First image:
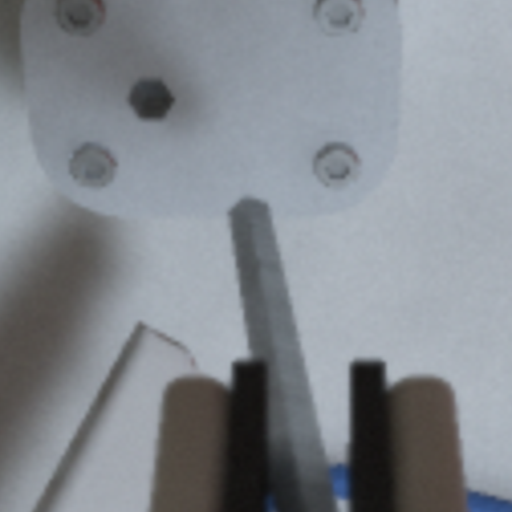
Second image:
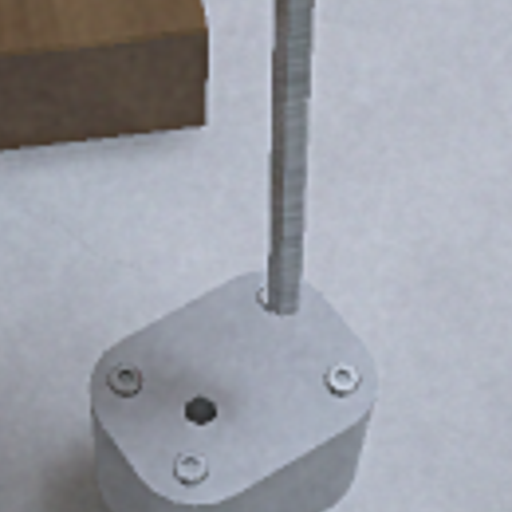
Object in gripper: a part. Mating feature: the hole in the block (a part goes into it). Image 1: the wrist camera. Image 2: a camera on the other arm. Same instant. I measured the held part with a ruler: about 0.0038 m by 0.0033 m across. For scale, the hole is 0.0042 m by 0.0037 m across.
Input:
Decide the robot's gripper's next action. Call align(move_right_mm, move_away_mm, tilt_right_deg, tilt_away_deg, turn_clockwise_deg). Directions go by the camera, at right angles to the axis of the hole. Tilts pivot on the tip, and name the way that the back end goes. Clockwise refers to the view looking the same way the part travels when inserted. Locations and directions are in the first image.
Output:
align(-9.5, -0.8, -3, 13, -19)
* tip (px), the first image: (250,217)
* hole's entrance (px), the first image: (150,99)
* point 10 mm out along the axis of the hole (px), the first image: (142,150)
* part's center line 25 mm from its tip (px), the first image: (269,320)
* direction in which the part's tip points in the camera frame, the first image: [-0.08, -0.46, 0.88]
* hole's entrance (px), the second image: (200,410)
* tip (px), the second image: (284,306)
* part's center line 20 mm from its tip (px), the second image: (289,162)
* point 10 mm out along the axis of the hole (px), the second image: (202,368)
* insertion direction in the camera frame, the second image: [0.00, 0.45, 0.89]
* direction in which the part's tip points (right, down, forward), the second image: [0.05, 0.63, 0.77]
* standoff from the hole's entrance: 17.8 mm
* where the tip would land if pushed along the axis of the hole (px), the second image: (273,387)
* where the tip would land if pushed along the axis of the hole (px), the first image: (255,121)
